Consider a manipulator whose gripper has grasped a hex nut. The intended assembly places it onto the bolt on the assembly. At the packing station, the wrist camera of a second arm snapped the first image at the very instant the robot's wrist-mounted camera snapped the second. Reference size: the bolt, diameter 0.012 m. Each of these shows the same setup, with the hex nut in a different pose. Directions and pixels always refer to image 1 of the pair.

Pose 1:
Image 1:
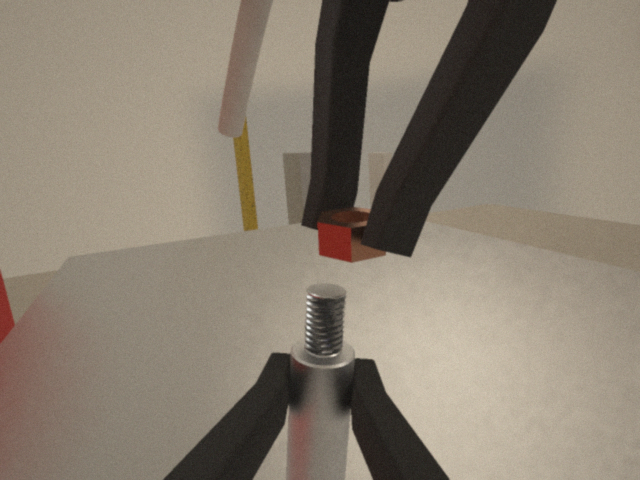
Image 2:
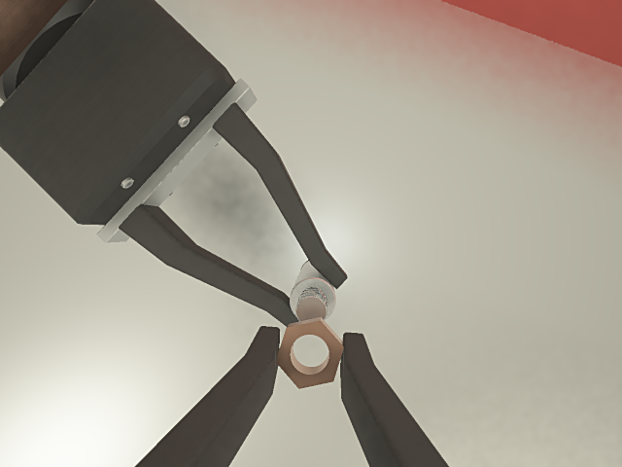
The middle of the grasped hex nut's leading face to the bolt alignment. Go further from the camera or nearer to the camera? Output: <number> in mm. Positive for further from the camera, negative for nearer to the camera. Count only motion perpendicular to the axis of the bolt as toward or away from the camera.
-7.3

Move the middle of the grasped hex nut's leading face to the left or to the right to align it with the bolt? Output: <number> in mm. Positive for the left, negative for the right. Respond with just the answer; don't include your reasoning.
6.9
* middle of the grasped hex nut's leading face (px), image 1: (352, 249)

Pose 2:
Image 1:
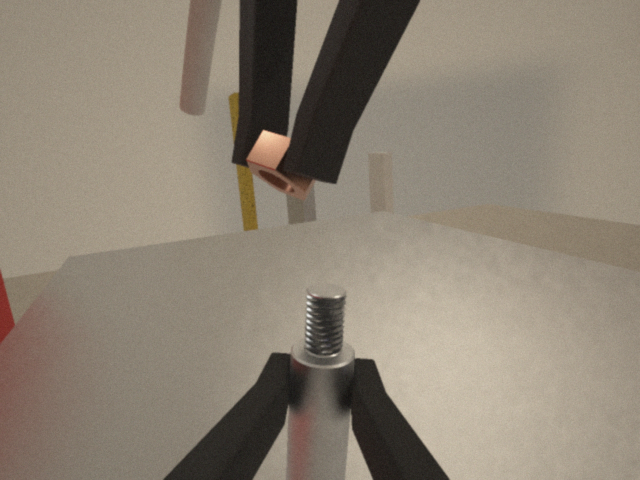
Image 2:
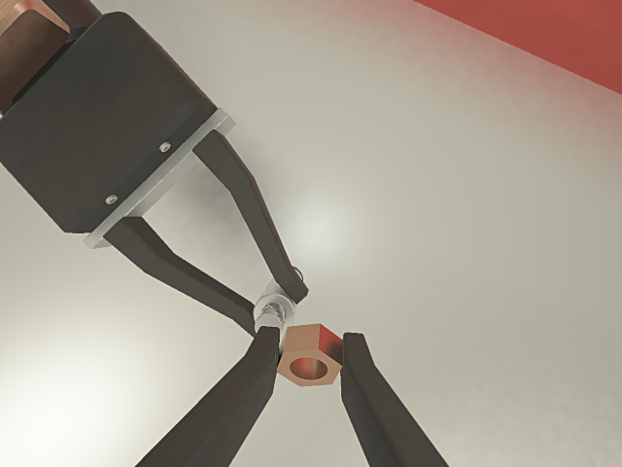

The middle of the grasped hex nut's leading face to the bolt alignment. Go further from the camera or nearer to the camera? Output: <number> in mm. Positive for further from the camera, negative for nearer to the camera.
-10.5

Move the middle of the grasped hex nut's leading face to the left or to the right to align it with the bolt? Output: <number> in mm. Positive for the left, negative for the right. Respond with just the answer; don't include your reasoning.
-16.0
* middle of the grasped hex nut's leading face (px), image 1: (276, 181)

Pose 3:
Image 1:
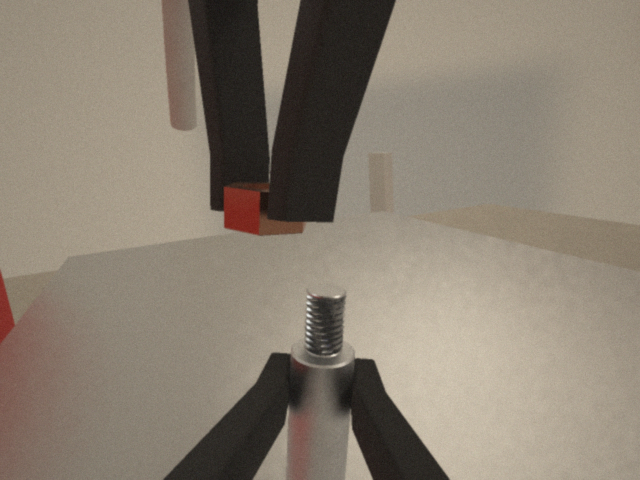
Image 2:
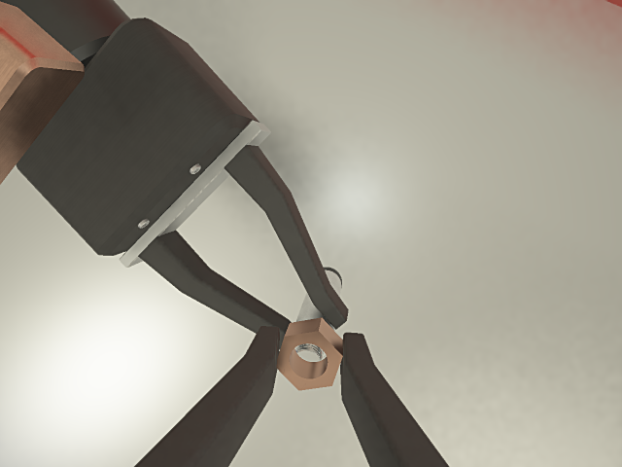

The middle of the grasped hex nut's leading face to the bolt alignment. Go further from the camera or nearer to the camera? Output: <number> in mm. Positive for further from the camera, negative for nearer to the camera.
8.9

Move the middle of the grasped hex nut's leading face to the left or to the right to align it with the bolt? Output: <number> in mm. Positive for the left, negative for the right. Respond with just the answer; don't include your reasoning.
-16.8
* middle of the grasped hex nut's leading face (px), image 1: (267, 226)

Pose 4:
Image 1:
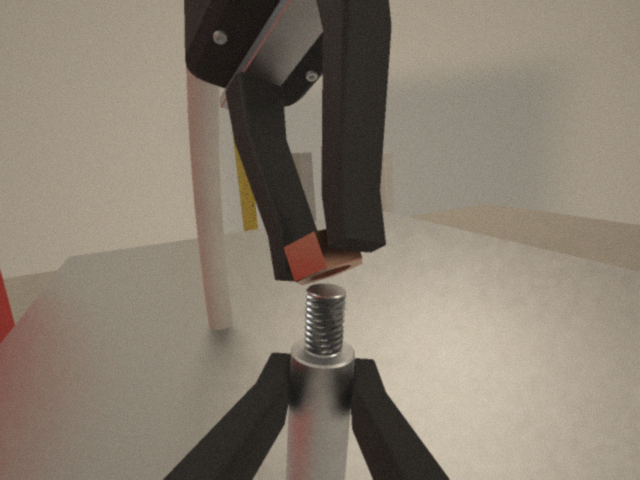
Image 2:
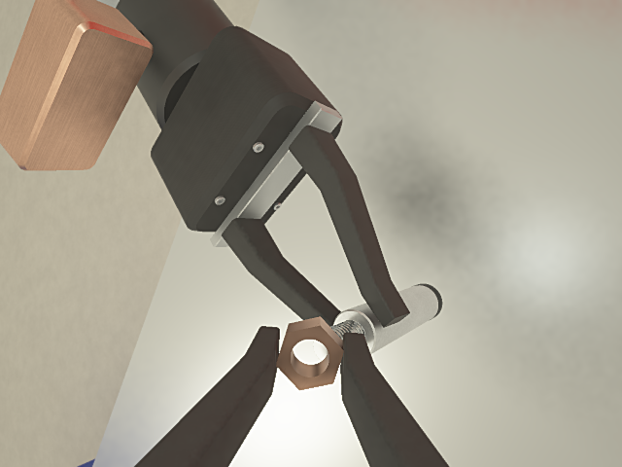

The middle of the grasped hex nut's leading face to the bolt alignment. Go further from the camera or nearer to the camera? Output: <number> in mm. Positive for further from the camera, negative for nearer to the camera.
2.4

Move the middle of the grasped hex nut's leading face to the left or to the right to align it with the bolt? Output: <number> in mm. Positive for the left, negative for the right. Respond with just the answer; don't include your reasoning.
0.8
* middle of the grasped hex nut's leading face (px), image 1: (330, 272)

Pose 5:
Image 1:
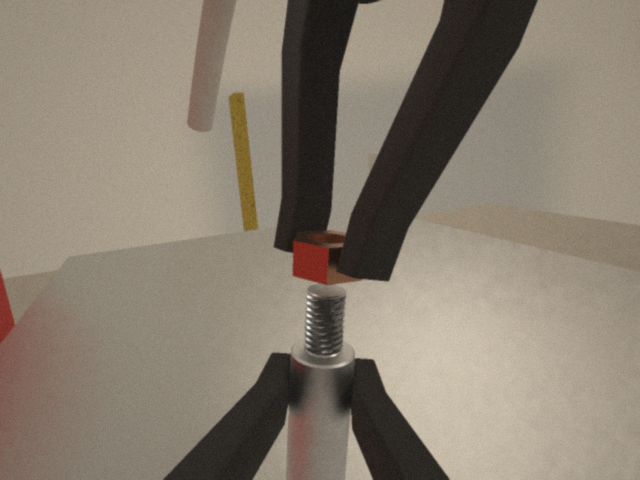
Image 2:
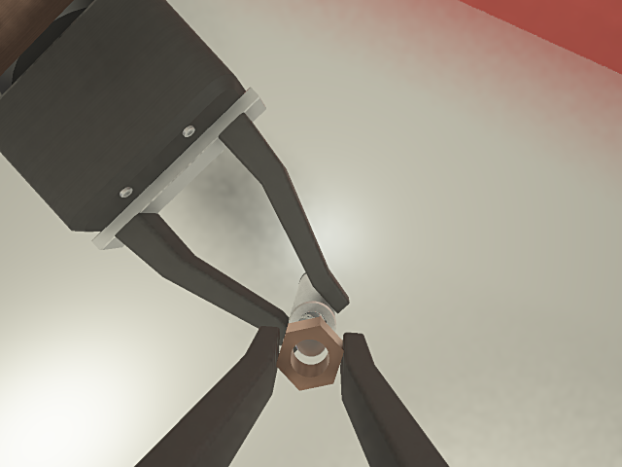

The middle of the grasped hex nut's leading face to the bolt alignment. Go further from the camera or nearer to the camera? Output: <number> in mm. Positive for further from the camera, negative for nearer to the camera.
0.0

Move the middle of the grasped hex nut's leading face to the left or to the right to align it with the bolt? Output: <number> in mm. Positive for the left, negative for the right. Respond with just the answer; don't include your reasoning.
0.0
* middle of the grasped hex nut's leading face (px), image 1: (327, 272)

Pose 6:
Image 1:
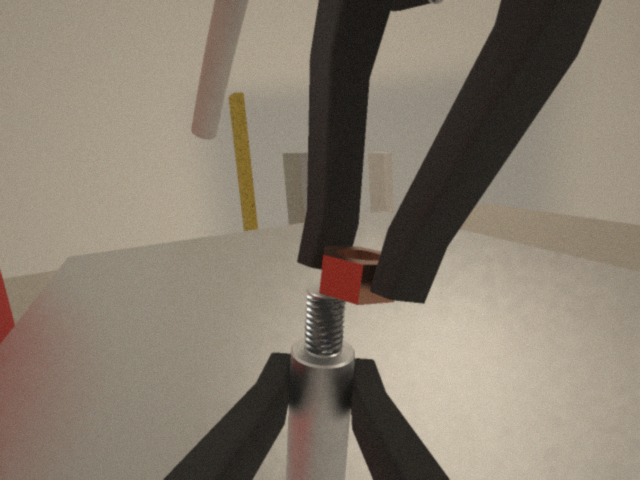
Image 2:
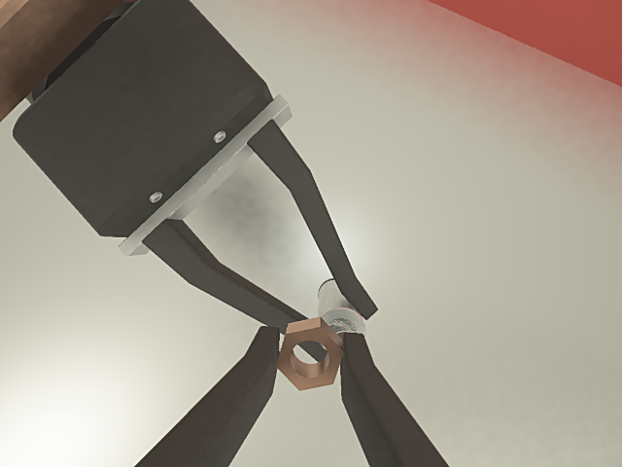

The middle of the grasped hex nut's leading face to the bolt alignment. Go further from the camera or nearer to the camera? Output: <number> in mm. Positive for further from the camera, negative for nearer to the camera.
8.6

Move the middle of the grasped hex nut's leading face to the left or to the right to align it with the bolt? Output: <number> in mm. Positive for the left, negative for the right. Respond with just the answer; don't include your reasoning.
8.0
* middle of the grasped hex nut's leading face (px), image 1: (355, 291)
